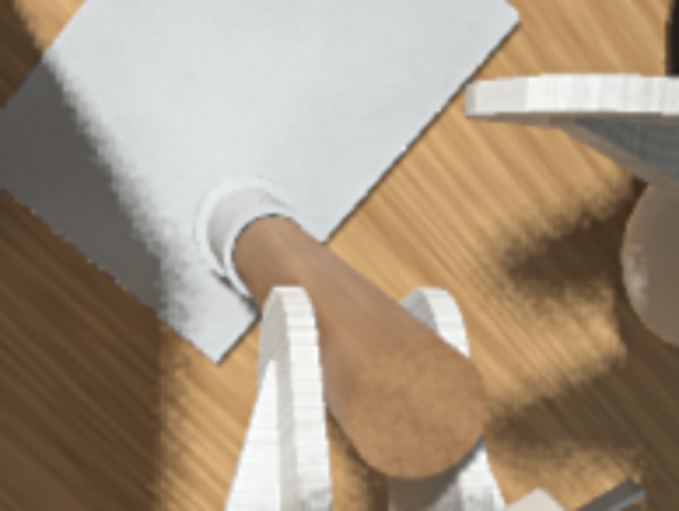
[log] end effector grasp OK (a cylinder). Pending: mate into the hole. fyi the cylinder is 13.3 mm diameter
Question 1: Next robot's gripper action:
It's lined up and straight, so push it straight in.
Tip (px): (273, 257)
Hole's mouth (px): (271, 255)
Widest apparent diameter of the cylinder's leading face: 82 px
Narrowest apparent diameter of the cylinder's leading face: 78 px
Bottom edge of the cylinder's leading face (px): (272, 296)
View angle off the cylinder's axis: 14 degrees
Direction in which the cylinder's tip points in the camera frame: [-0.13, -0.32, 0.94]

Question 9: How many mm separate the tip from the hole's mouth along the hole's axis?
Can't tell exactly from nearly end-on: probably 0 to 15 mm. A look from the side would help.
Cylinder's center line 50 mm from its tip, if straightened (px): (346, 334)
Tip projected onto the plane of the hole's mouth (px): (271, 255)
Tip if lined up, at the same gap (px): (273, 256)
